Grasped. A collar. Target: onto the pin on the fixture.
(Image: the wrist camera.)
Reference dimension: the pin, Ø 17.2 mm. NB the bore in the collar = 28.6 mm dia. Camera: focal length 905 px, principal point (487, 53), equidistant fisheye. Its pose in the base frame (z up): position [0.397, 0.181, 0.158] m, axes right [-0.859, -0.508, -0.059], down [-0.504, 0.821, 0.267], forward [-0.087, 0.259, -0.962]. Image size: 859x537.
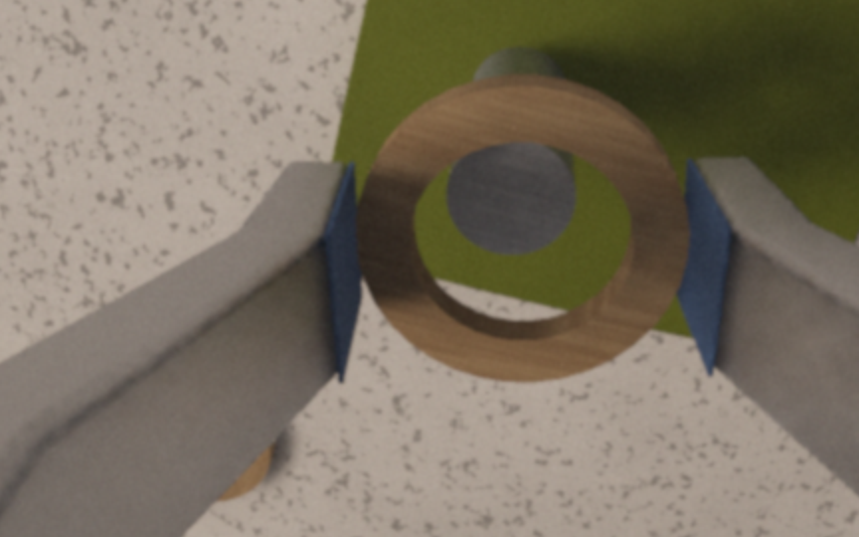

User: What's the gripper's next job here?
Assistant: It's lined up and straight, so slide it straight on.

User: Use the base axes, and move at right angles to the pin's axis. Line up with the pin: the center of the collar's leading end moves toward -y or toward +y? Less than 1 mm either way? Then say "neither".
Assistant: -y

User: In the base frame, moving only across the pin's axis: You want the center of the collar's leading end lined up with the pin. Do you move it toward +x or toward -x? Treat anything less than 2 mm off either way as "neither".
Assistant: +x

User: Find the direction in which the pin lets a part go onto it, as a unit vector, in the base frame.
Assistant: [0.00, 0.00, -1.00]

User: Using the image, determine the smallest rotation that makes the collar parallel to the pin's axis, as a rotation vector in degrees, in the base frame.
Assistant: [0, 0, 0]

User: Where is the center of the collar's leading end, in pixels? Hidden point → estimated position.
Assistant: (522, 228)

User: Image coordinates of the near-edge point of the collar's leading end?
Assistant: (532, 74)

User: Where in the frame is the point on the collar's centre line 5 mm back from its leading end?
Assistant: (521, 246)

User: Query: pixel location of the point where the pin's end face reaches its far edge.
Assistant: (507, 254)

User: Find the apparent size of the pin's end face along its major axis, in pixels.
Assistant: 129 px

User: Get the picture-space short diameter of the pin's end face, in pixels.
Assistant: 117 px

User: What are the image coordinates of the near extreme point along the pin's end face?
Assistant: (514, 137)

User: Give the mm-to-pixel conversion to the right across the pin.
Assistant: 7.6

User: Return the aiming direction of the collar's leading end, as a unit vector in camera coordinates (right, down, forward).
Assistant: [0.06, -0.27, 0.96]

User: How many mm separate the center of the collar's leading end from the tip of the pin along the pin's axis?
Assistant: 1.7 mm

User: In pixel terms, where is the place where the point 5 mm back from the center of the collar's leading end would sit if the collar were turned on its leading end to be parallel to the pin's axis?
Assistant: (521, 246)

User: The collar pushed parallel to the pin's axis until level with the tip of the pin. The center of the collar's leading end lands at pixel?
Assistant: (522, 223)
